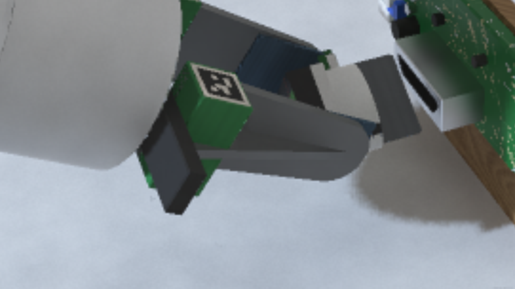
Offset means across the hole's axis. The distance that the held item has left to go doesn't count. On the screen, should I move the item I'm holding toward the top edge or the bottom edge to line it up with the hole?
top
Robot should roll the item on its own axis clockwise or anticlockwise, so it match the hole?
anticlockwise
